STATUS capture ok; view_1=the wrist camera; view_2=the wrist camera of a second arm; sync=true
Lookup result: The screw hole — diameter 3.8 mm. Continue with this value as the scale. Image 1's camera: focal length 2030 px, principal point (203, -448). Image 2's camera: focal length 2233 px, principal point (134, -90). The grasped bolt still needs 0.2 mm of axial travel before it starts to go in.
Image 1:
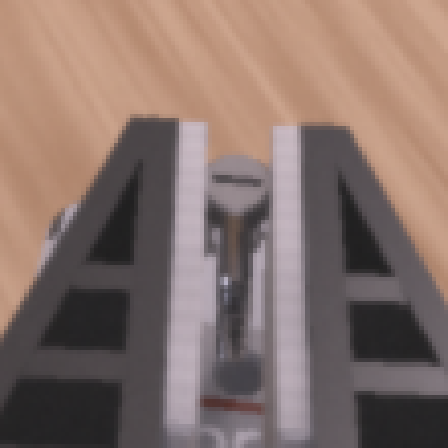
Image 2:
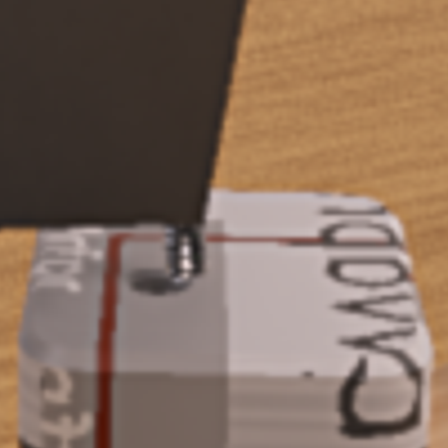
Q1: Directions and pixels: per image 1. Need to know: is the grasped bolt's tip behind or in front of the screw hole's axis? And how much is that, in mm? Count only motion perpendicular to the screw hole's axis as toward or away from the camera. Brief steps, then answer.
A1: Image 1: leading end at (232, 350), screw hole at (241, 373)
Image 2: leading end at (187, 273), screw hole at (157, 281)
Let g be the gap along the axis, d the offset away from image 1's camera, and s the offset to the right in image 1
s ≈ -0.8 mm
In image 1 it looks 1.8 mm out along the axis: 0.63 g + 0.77 d = 1.8
In image 2 it looks 0.6 mm out along the axis: 0.92 g + 0.03 d - 0.38 s = 0.6
Solving: g = 0.3 mm, d = 2.1 mm
So: behind, 2.1 mm
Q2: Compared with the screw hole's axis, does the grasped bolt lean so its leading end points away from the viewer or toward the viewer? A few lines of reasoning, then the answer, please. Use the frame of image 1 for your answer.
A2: If it were straight, the grasped bolt would be seen about 40° from end-on
It's seen about 35° from end-on
Its back end leans 40 - 35 = 5° toward the viewer, so its leading end points away from the viewer
So: away
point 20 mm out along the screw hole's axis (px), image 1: (248, 198)
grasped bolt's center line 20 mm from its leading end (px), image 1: (236, 193)
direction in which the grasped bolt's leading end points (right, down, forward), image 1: [-0.01, 0.83, 0.56]
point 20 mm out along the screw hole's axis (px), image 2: (162, 1)
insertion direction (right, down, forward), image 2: [-0.01, 0.97, 0.23]
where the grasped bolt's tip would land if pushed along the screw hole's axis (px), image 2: (187, 276)
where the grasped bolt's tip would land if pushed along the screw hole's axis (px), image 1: (232, 352)
